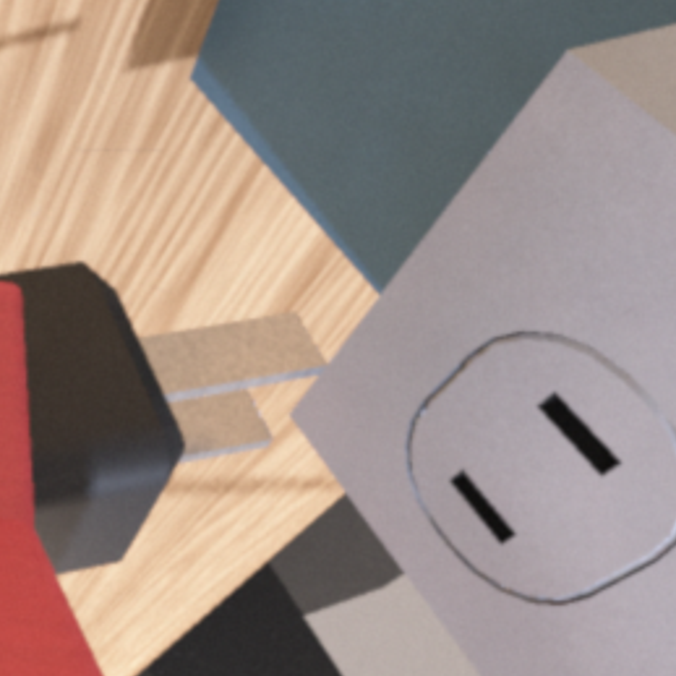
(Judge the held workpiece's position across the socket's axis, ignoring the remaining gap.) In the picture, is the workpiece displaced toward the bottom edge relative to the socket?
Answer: No

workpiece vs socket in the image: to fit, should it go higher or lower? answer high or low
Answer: low

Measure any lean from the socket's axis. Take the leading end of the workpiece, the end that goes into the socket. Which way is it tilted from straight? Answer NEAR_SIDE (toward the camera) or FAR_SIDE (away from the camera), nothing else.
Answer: NEAR_SIDE

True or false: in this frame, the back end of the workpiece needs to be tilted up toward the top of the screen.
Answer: False

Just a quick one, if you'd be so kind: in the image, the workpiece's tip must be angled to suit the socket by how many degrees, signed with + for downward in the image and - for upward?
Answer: -8°

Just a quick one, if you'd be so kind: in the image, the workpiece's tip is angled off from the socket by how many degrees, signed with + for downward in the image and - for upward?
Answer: +8°

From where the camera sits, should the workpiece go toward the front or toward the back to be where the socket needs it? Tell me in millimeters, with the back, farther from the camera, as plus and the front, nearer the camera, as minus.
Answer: -10.2 mm
